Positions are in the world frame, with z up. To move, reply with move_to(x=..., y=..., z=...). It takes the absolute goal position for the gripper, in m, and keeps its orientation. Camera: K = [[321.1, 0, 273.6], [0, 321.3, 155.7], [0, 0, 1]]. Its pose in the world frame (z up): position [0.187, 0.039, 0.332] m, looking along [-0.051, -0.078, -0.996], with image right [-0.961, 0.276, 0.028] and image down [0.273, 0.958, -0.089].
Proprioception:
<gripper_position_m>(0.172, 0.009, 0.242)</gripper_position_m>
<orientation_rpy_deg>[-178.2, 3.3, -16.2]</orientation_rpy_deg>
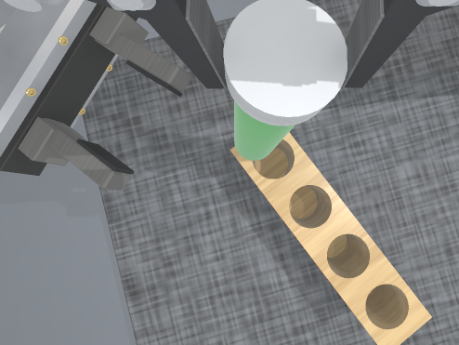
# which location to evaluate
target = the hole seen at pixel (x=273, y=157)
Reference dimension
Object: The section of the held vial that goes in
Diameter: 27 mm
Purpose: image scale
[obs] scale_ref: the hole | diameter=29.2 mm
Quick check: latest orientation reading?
[-178.2, 3.3, -16.2]
